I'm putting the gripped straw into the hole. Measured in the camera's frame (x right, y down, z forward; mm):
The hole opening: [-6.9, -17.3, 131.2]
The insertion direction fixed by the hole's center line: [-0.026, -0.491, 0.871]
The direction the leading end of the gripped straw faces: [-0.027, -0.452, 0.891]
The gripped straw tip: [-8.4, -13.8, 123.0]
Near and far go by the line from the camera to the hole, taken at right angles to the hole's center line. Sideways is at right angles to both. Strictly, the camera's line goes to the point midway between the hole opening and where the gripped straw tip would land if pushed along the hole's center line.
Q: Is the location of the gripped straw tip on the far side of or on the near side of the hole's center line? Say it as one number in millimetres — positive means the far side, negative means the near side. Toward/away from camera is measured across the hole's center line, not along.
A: -0.7
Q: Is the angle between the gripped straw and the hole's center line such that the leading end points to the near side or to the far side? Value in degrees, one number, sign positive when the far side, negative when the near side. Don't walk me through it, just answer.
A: 3
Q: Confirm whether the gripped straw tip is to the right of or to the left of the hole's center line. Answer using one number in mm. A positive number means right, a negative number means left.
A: -1.8
